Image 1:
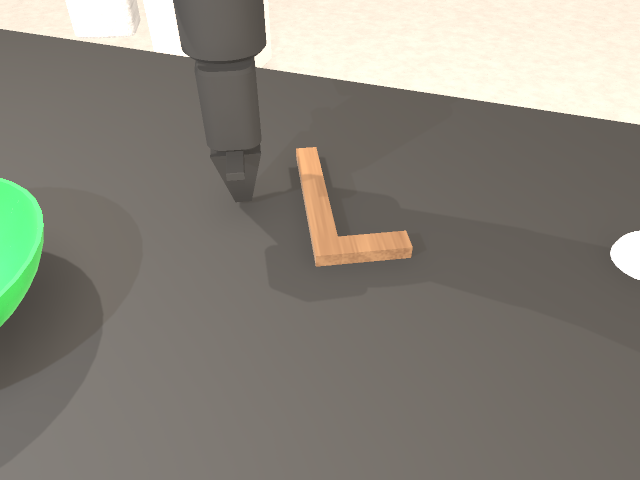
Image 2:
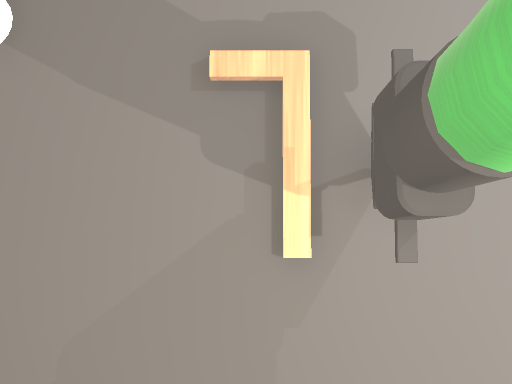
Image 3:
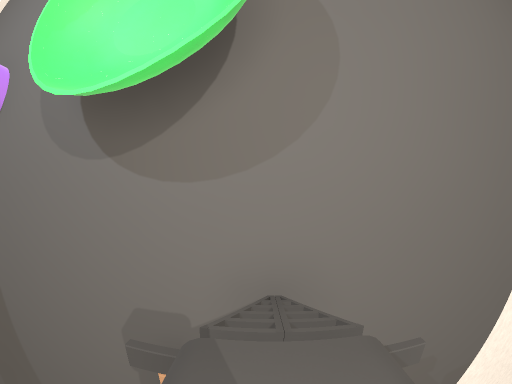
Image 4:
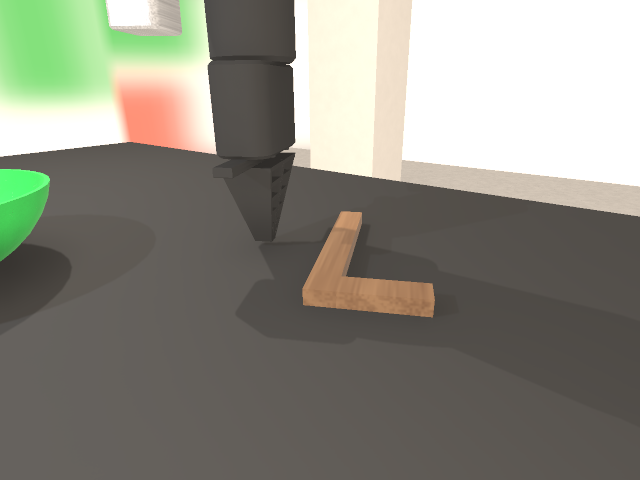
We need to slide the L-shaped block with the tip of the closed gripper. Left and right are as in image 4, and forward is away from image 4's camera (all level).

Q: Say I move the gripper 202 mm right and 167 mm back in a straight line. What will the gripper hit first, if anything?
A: The L-shaped block
